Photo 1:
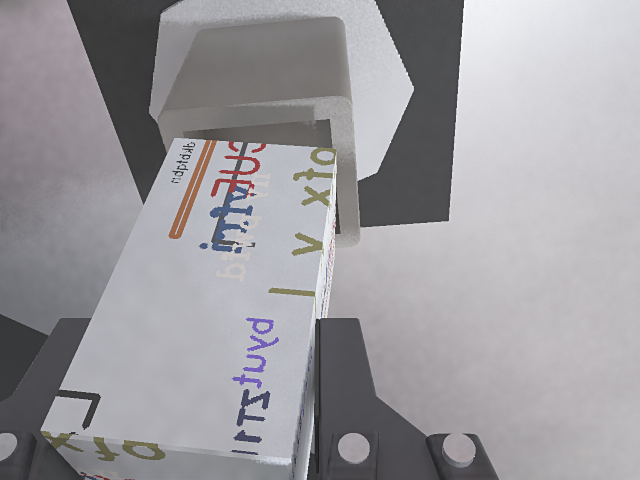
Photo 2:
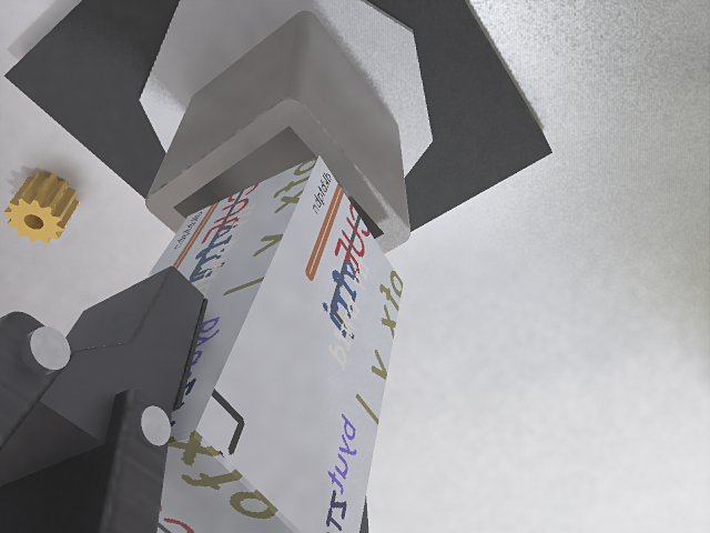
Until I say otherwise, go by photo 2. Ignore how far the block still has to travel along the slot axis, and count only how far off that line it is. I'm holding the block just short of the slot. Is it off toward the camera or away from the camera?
It's off toward the camera.
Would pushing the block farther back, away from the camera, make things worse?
No
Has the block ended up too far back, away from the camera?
No
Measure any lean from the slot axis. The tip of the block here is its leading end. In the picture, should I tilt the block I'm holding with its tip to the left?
Yes
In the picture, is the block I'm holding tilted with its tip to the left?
No
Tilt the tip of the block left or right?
Left
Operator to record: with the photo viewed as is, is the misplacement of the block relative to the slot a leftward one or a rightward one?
Rightward
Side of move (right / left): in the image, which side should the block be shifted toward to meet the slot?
Left
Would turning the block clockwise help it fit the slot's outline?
No.
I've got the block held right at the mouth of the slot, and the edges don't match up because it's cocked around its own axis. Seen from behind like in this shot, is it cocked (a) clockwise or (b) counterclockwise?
a
